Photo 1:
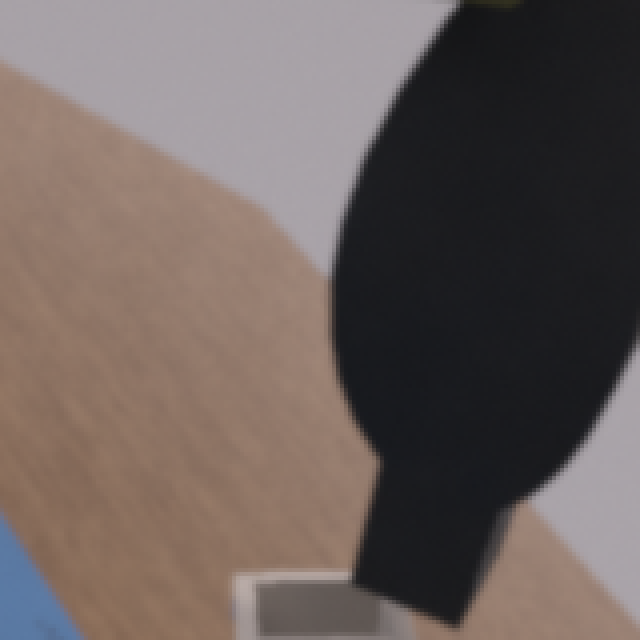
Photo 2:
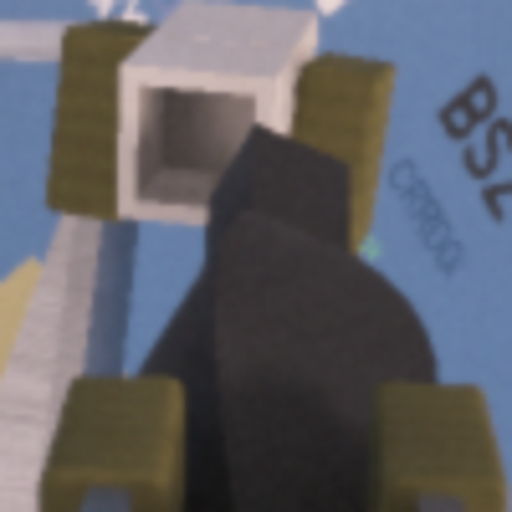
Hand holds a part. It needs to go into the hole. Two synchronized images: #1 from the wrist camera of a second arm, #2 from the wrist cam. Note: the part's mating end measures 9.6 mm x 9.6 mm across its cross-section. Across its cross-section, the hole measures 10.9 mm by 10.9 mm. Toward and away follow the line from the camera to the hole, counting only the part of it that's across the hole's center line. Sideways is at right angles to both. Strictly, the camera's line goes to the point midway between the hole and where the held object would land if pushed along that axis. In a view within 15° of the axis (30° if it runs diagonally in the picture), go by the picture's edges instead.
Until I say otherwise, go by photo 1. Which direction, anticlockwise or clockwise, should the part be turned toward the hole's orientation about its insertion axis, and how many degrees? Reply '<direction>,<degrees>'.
anticlockwise,26

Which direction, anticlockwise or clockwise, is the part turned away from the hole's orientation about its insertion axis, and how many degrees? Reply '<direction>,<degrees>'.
clockwise,26

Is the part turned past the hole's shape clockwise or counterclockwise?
clockwise

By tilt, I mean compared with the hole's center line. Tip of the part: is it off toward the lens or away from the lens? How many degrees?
Away from the lens, 20°

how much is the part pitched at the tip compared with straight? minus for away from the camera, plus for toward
-20°

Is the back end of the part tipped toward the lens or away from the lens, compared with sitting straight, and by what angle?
Toward the lens, 20°

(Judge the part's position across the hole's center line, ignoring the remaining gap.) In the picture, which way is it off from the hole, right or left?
right

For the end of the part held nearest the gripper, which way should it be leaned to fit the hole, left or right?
left

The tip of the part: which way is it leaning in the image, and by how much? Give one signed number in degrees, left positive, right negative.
9°

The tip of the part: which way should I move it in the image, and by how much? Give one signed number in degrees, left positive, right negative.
-9°
